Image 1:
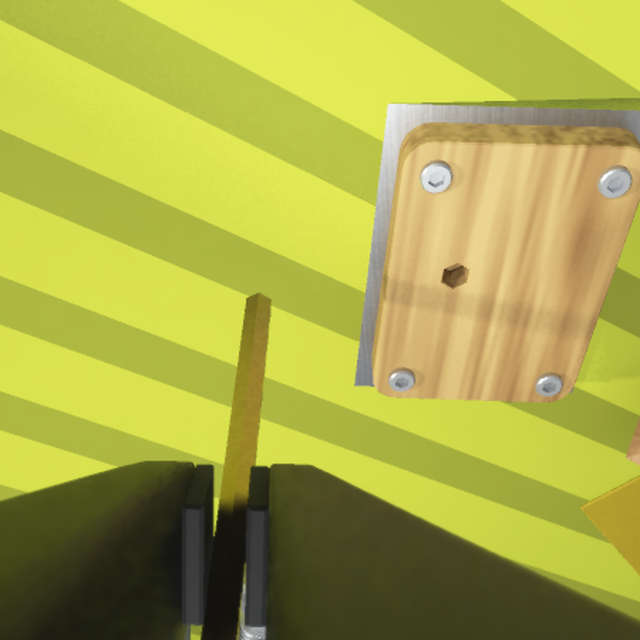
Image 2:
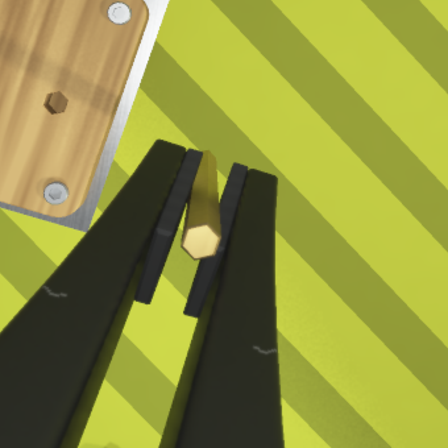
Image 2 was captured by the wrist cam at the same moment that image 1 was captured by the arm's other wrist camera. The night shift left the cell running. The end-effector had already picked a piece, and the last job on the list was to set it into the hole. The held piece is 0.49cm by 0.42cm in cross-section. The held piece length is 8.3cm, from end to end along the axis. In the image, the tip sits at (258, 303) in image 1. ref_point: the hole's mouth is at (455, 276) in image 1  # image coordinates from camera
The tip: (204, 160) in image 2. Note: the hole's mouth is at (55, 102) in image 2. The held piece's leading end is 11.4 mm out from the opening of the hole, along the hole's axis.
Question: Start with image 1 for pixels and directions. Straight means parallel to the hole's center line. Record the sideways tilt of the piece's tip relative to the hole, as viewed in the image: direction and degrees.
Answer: Right, 2°

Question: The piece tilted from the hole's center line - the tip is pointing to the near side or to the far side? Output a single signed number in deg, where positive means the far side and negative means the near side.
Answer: 0

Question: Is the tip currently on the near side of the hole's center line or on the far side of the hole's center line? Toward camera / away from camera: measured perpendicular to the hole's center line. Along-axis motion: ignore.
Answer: near side

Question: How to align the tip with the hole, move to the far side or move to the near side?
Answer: far side

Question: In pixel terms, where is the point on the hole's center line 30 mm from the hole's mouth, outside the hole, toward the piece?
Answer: (477, 384)

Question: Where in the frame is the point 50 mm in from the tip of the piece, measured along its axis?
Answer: (233, 522)

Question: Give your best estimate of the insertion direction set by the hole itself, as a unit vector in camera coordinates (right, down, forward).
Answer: [0.03, -0.74, 0.67]

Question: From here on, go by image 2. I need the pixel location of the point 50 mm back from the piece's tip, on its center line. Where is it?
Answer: (203, 197)

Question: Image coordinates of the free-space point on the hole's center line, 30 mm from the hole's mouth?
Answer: (20, 108)

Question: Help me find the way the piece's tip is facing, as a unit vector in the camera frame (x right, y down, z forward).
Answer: [-0.23, -0.05, 0.97]

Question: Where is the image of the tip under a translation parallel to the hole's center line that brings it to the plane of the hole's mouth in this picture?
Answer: (206, 155)

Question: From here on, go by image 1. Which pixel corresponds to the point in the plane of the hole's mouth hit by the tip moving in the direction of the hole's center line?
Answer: (261, 266)

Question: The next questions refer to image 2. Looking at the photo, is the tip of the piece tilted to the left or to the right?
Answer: To the left.
